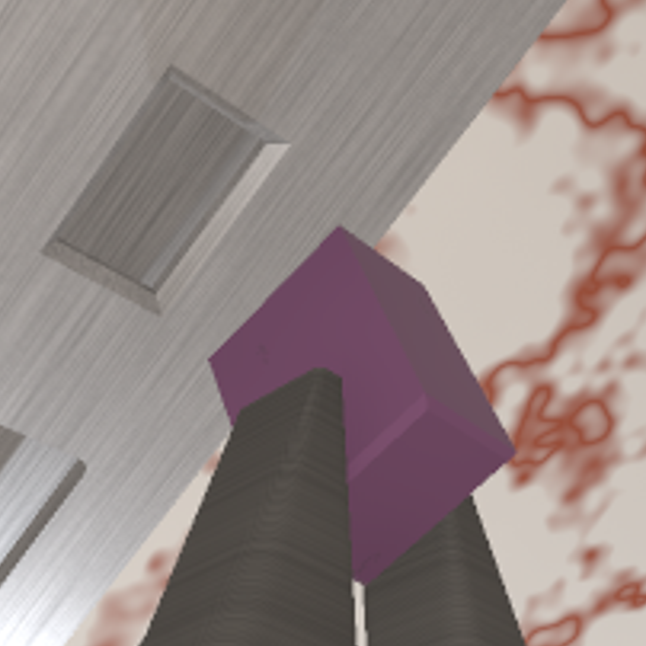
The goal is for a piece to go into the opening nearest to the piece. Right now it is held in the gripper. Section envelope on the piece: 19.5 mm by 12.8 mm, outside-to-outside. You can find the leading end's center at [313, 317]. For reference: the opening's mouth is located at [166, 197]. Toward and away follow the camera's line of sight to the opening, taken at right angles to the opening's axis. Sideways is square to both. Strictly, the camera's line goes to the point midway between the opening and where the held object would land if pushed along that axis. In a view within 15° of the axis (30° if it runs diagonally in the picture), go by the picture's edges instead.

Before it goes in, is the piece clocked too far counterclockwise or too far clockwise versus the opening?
clockwise
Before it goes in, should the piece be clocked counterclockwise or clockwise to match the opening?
counterclockwise
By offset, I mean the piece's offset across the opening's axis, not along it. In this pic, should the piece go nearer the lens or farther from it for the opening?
Nearer
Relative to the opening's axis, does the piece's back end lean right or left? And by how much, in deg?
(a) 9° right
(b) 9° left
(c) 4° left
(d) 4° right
b
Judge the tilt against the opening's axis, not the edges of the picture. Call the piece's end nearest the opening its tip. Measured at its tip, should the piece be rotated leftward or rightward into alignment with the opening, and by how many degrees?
Leftward, 9°
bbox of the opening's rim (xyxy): [59, 84, 271, 301]
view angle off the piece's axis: 40°
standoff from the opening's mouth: 14.0 mm
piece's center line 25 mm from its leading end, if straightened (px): [422, 453]
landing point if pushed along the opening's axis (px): [264, 255]
